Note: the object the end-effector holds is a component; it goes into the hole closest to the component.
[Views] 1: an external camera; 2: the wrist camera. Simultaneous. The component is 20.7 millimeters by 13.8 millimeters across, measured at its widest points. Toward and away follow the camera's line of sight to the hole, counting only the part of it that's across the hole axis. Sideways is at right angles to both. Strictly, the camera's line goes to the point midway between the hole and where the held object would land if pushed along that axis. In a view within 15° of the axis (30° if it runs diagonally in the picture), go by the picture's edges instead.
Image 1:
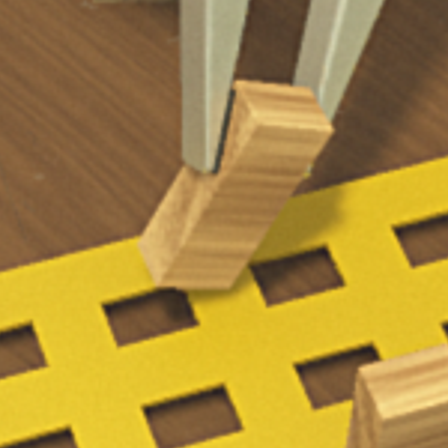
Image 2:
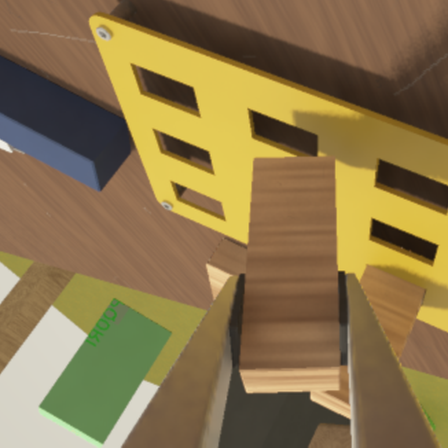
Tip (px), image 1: (182, 267)
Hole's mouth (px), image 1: (150, 313)
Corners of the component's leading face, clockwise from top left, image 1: (136, 244), (208, 247), (228, 289), (156, 287)
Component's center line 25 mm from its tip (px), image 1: (228, 195)
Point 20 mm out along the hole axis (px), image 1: (150, 264)
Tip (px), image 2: (295, 171)
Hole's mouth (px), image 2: (283, 136)
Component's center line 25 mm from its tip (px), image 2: (294, 257)
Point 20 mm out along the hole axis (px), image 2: (247, 193)
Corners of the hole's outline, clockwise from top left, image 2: (247, 107), (317, 134), (318, 164), (252, 138)
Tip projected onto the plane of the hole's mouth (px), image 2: (313, 141)
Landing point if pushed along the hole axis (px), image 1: (181, 293)
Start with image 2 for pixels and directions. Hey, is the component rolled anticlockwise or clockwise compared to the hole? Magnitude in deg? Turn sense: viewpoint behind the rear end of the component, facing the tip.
1° anticlockwise
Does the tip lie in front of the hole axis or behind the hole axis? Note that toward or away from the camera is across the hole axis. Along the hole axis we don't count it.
In front
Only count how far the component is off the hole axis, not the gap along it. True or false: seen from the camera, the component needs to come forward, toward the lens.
False
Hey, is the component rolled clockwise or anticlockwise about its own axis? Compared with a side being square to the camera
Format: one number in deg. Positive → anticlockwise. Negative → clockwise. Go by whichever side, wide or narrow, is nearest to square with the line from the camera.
4
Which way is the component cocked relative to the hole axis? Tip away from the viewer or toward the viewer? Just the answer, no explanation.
Away
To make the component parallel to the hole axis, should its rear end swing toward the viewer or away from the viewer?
Away
